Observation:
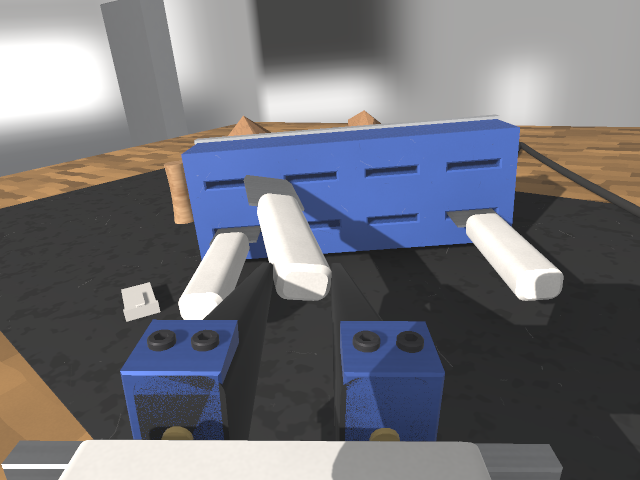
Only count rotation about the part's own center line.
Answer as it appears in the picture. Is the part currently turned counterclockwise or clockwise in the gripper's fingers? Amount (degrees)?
11 deg clockwise
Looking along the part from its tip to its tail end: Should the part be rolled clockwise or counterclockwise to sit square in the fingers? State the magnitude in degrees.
11 deg clockwise
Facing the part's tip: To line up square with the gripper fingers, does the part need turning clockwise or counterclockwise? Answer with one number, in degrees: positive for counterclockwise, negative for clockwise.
-11
